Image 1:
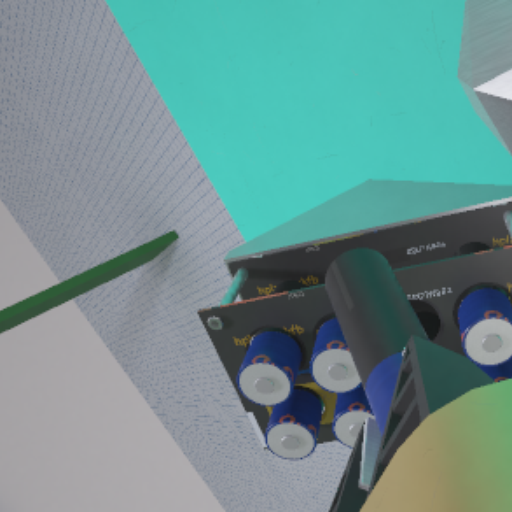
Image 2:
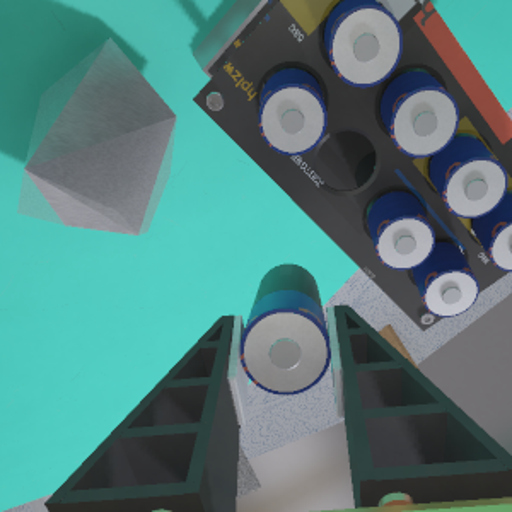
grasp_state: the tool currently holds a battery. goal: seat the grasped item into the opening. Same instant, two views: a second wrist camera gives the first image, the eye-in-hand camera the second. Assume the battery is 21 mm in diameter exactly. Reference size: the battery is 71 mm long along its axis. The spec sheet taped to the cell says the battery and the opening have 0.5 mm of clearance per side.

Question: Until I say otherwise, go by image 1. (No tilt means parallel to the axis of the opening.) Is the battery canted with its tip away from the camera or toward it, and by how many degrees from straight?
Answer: Tip toward the camera, 9°
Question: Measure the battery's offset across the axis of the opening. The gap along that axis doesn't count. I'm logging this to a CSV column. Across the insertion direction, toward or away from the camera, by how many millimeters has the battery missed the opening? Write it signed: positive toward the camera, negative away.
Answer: 34.3
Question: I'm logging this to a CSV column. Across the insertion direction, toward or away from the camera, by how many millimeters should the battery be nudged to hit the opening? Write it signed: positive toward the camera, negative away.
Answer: -34.3
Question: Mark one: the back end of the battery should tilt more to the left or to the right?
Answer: left
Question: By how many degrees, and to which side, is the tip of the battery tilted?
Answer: 18° to the left
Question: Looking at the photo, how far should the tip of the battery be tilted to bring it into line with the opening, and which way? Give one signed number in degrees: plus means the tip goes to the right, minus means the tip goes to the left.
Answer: 18°
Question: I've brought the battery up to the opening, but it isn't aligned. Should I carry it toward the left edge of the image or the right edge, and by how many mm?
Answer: The right edge, 20.0 mm
